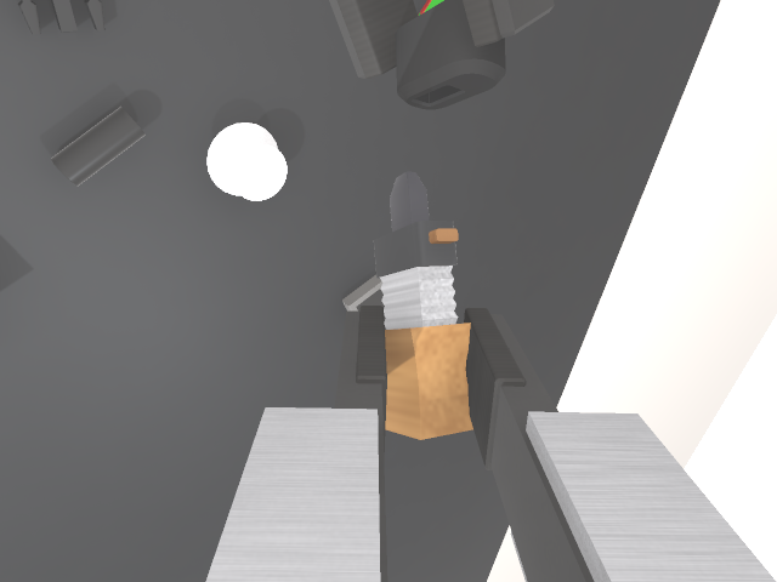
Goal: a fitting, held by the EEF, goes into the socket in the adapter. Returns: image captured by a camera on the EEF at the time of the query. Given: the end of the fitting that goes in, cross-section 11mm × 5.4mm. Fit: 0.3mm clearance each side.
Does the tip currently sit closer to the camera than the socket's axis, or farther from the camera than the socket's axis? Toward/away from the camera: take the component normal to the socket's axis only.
farther
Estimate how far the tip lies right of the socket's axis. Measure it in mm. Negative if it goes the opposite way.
-8.9
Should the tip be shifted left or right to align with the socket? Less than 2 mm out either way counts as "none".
right
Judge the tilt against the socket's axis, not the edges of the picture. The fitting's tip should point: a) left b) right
b
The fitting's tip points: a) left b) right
a
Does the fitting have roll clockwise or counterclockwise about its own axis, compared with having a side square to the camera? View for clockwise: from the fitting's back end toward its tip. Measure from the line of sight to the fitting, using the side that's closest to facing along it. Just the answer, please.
clockwise
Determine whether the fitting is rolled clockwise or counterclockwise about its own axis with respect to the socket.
counterclockwise
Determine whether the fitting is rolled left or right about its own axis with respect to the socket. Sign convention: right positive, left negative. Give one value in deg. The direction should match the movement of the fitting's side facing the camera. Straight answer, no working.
-15
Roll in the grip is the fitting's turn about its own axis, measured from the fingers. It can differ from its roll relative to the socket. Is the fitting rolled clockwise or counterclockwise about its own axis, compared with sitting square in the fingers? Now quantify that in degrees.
clockwise, 25°
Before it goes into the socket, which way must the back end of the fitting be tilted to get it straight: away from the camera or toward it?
The back end must be tilted 2° away from the camera.
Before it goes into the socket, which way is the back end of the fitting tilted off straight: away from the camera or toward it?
The back end is tilted 2° toward the camera.
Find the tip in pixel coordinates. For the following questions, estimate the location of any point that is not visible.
(405, 175)
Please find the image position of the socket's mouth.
(437, 96)
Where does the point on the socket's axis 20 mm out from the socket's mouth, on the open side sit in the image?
(440, 175)
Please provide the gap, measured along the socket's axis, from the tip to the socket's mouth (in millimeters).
17.7 mm
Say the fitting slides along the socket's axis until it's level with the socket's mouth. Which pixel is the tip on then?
(403, 108)
